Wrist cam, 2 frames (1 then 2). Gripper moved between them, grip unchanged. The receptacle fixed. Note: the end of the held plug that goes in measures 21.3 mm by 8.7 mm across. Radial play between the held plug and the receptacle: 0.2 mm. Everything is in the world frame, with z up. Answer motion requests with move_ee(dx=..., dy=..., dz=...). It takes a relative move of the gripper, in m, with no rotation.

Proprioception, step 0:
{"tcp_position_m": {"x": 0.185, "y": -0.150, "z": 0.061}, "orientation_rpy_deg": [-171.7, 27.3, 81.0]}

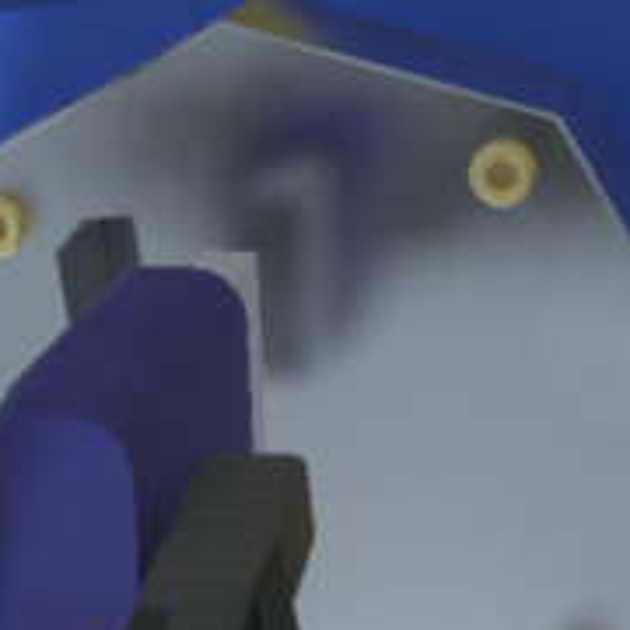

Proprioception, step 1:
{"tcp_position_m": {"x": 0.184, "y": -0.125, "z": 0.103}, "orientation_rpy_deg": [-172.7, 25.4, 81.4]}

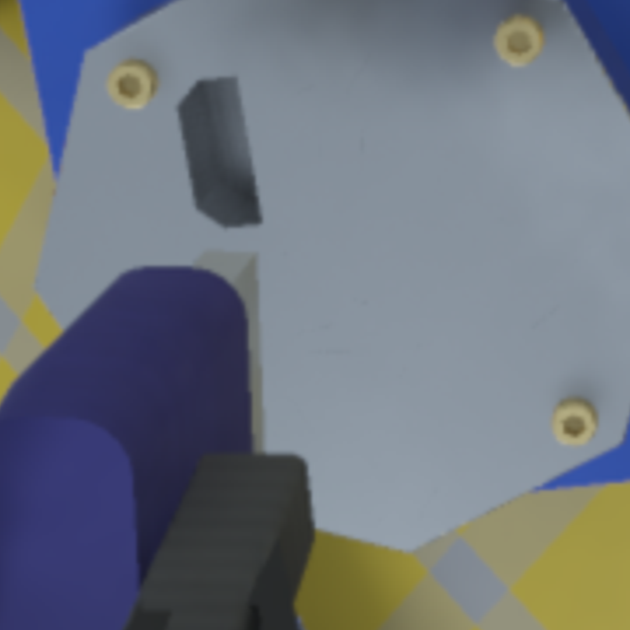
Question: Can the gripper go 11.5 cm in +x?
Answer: move_ee(dx=0.115, dy=0.000, dz=0.000)

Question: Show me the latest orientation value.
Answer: [-172.7, 25.4, 81.4]
